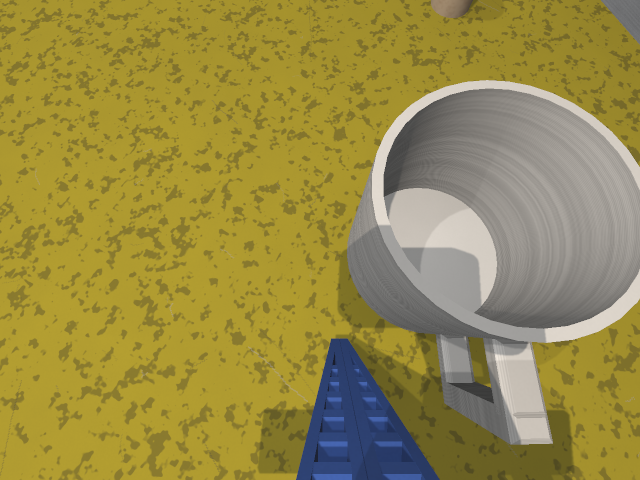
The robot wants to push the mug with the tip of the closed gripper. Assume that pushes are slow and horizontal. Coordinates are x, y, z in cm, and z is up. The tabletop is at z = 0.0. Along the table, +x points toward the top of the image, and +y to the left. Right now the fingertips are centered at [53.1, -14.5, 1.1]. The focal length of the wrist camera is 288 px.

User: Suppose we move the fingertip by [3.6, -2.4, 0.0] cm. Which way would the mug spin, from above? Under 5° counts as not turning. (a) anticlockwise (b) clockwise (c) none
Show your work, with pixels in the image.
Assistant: The push goes from [339, 350] to [384, 274].
In the image, it goes mostly up.
The center of mass is at [448, 249]. Projected to the push's height, it's at [431, 259].
The push's line passes left of the center of mass.
Pushing up, left of the center of mass, turns it clockwise.
Answer: b
